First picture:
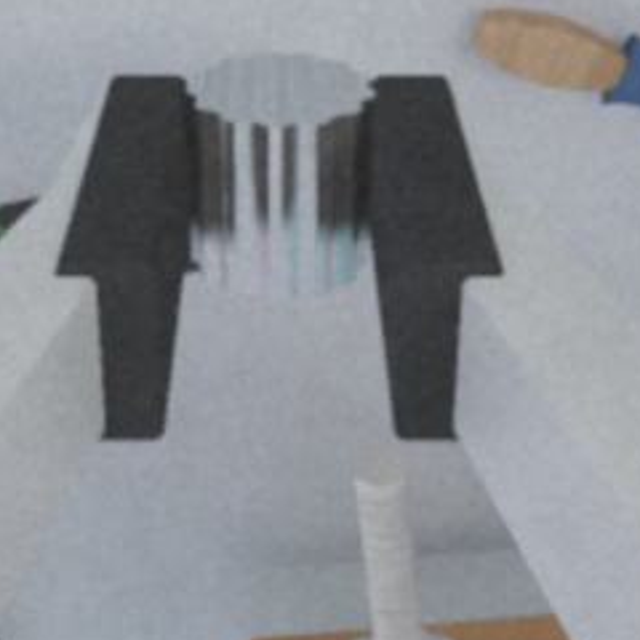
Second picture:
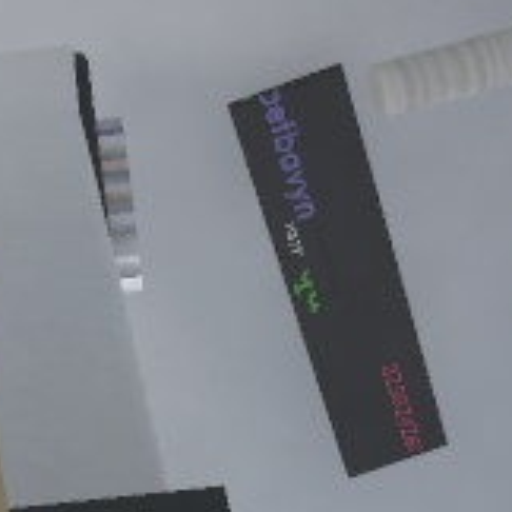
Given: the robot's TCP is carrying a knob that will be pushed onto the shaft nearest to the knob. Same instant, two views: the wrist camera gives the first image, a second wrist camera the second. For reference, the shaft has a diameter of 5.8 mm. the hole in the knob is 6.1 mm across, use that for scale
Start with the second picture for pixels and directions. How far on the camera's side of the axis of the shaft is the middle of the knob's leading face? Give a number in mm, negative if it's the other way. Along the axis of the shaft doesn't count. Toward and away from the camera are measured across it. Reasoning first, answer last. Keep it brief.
The second picture: leading end at (131, 202), shaft at (376, 91)
The first picture: leading end at (280, 253), shaft at (379, 468)
Let g be the gap along the axis, d the offset away from the second picture's camera, and s the offset downward in the second picture
s ≈ 5.0 mm
In the second picture it looks 29.1 mm out along the axis: 0.97 g + 0.24 d = 29.1
In the first picture it looks 23.9 mm out along the axis: 0.71 g + 0.63 d - 0.3 s = 23.9
Solving: g = 27.8 mm, d = 9.0 mm
=> -9.0

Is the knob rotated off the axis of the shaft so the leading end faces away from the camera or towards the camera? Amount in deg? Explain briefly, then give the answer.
If it were straight, the knob would be seen about 88° from end-on
It's seen about 89° from end-on
Its tail end leans 89 - 88 = 1° away from the camera, so its leading end points towards the camera
=> 1° towards

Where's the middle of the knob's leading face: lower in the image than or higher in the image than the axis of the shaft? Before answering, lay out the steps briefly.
Leading end at (131, 202), shaft at (376, 91)
Gap along the axis ≈ 27.8 mm
Pushed straight on, it lands at (369, 140)
Its miss has a component of 45.5 px down in the image
Scale that way ≈ 9.12 px/mm
Offset = 45.5 / 9.12 = 5.0 mm
=> lower

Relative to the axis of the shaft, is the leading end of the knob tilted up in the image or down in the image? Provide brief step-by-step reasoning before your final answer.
Leading end at (131, 202)
10 mm back along its center line: (44, 213)
If it were straight, that would be at (46, 225)
The difference has a component of 12.1 px up in the image
At about 8.78 px/mm, that's 12.1 / 8.78 = 1.4 mm
Its tail end leans asin(1.4 / 10) = 8° that way, so its leading end points down in the image
=> down
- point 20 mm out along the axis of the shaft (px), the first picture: (364, 334)
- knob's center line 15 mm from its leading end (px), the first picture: (281, 132)
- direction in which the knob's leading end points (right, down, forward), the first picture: [0.00, 0.92, 0.40]
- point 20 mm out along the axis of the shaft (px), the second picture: (194, 139)
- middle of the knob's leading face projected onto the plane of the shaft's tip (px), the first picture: (306, 439)

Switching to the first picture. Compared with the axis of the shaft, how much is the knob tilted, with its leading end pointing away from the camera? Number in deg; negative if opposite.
-4

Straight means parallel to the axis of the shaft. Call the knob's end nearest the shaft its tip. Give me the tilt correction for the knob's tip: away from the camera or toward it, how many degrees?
Away from the camera, 4°
